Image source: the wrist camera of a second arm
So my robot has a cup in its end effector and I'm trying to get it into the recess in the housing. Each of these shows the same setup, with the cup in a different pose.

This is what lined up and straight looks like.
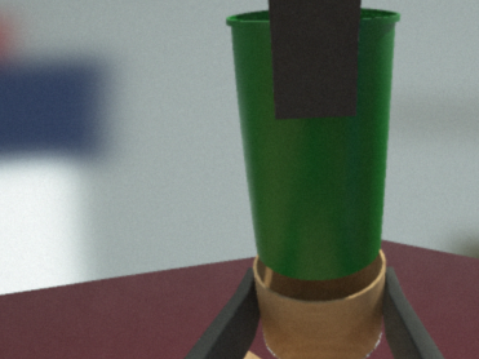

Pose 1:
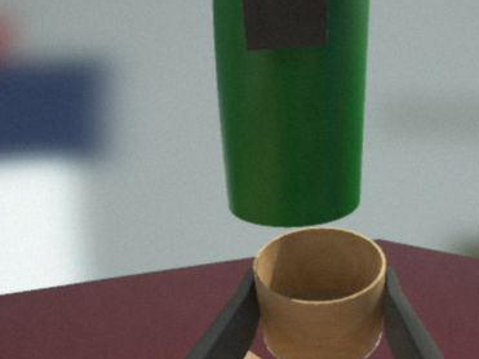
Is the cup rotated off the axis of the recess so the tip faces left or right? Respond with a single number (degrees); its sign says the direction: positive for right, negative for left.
-1.2
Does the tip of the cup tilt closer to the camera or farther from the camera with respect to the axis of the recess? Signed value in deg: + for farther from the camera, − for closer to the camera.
-5.7
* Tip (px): [294, 199]
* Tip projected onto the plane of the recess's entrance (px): [298, 261]

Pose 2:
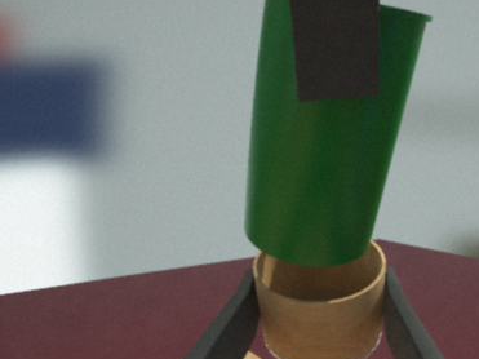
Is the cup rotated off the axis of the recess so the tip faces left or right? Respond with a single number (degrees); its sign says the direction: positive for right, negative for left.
-10.1
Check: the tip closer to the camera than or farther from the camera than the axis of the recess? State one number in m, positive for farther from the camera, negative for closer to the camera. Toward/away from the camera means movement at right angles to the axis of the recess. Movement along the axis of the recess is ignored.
0.000
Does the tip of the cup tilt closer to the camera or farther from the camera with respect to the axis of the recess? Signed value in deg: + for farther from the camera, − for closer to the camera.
-1.3
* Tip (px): [307, 230]
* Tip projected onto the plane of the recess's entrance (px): [309, 261]

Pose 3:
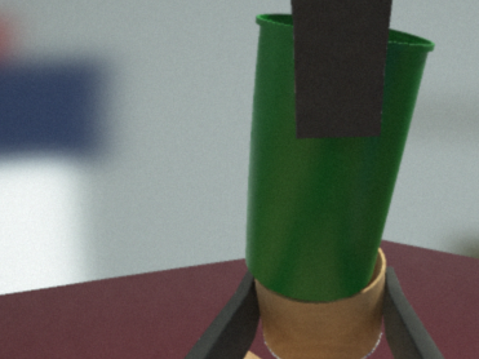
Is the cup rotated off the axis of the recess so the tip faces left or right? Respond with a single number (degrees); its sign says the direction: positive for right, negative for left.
-9.1
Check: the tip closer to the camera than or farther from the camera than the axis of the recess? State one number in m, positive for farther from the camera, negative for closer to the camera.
-0.008
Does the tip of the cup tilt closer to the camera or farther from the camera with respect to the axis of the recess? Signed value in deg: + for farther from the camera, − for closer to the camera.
-0.5
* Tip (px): [309, 260]
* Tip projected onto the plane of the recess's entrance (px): [310, 272]

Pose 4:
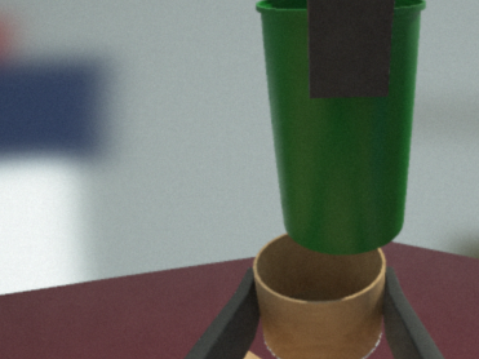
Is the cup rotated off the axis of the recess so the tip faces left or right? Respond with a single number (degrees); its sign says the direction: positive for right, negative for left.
0.9
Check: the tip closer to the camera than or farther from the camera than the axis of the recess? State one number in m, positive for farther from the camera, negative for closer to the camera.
0.012
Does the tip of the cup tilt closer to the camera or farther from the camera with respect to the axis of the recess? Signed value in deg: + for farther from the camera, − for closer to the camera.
4.1
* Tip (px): [343, 217]
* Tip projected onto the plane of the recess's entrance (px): [343, 245]

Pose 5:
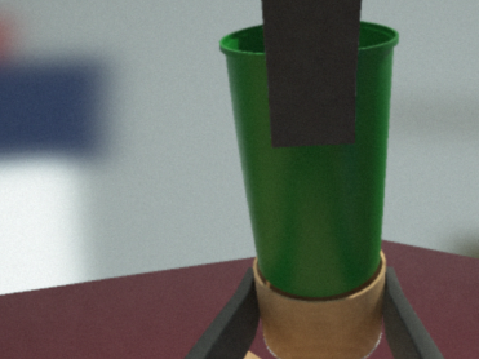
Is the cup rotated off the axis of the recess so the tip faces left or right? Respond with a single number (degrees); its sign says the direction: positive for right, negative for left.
0.8
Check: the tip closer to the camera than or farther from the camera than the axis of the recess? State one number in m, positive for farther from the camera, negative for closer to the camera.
0.000
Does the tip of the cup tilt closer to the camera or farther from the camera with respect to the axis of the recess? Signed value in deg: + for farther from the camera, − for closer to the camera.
4.4
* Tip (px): [318, 254]
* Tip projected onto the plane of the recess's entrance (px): [319, 260]

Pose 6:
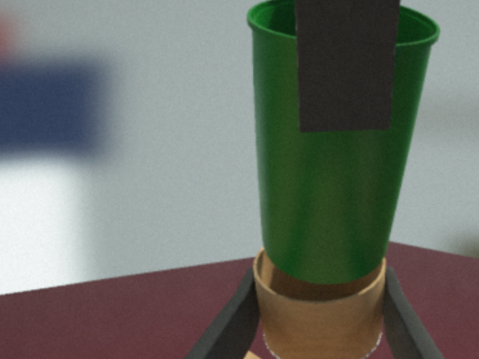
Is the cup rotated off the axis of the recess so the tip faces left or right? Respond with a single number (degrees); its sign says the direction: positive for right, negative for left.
-4.2
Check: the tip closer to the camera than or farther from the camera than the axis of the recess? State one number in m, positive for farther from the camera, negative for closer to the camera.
0.000
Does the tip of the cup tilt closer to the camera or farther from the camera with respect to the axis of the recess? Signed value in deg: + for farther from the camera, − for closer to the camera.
10.6
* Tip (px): [325, 237]
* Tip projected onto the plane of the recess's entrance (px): [325, 260]

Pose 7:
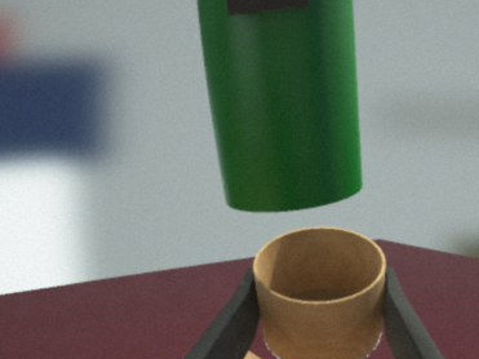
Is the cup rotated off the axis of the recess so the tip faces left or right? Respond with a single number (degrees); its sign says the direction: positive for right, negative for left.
3.5
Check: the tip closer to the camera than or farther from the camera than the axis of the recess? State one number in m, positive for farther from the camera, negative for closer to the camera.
-0.005
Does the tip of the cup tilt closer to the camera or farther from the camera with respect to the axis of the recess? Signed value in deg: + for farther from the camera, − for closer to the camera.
-11.8
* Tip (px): [293, 190]
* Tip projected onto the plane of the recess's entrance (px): [298, 268]
